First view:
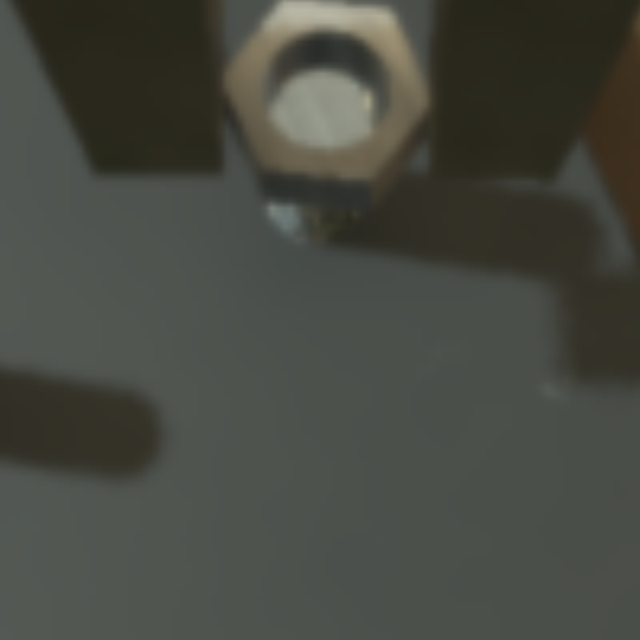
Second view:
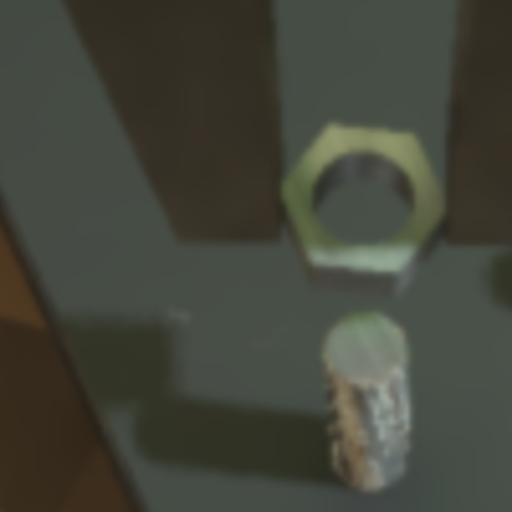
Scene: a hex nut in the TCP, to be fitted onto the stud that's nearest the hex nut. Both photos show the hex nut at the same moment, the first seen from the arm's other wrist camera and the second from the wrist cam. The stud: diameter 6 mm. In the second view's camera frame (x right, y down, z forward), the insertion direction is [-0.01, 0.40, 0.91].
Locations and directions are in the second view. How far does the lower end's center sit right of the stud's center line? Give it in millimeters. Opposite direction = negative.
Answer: 0.4
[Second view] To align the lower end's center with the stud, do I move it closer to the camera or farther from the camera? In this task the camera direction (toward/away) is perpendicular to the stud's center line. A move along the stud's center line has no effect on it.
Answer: Closer
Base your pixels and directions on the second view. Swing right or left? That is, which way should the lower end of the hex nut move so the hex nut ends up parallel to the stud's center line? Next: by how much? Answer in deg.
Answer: Right, 1°
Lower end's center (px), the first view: x=326, y=125
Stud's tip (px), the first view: x=323, y=117
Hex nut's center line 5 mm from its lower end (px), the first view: x=327, y=89
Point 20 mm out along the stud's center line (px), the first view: x=337, y=12
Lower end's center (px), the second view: x=363, y=227
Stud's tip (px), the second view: x=364, y=347
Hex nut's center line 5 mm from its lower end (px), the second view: x=363, y=198
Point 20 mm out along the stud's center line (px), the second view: x=355, y=210
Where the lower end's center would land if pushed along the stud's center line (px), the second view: x=367, y=302
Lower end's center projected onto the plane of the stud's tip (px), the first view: x=319, y=177
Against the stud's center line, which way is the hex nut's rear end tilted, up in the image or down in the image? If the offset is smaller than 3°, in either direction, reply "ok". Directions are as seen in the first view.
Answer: Up
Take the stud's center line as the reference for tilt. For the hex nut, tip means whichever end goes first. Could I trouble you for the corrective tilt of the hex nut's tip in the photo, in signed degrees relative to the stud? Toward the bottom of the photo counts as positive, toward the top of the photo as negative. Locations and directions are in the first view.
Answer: -7°
